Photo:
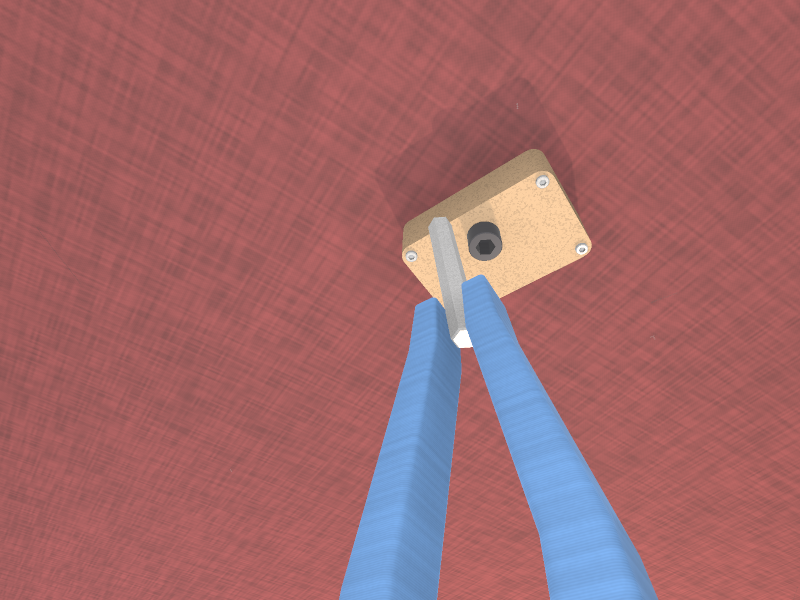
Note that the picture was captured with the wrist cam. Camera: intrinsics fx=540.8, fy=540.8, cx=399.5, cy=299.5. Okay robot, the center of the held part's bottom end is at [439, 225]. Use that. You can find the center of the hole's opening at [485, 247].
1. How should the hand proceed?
Tilt the held part's rear end 5 deg left, pivoting on its tip. Turn it 2 deg counterclockwise, as seen from its rear end. Shift the held part 18 mm right and 37 mm away from the camera. Then guide it straight in.
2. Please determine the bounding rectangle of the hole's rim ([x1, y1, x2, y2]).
[476, 239, 494, 254]
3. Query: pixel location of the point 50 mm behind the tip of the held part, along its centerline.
[458, 303]
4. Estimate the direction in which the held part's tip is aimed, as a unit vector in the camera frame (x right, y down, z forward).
[-0.06, -0.61, 0.79]
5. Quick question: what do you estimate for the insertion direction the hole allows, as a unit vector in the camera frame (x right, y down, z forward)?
[0.04, -0.61, 0.79]
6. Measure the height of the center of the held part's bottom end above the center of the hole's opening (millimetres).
39 mm
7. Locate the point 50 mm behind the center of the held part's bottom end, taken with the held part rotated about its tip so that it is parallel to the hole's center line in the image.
[443, 304]
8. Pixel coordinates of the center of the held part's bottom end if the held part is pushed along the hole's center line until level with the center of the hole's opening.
[437, 182]
